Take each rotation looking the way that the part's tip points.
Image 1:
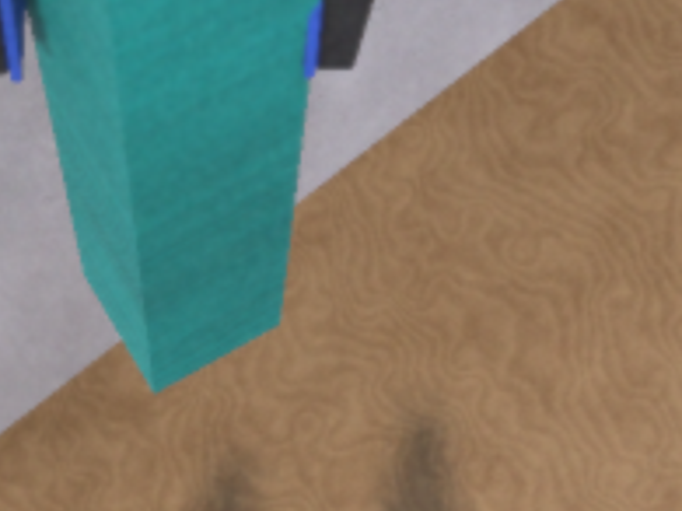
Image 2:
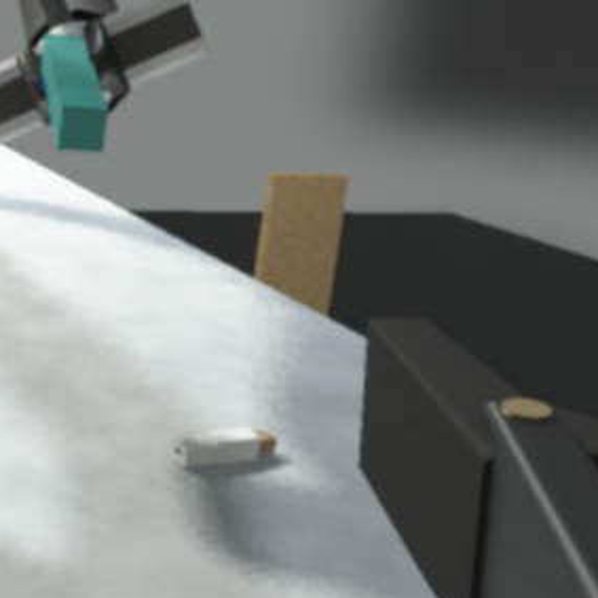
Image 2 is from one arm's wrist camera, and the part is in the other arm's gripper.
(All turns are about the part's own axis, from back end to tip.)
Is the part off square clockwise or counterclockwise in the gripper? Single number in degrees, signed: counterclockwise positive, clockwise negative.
29

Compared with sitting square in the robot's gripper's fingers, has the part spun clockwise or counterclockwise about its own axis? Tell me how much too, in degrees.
Counterclockwise, 29°
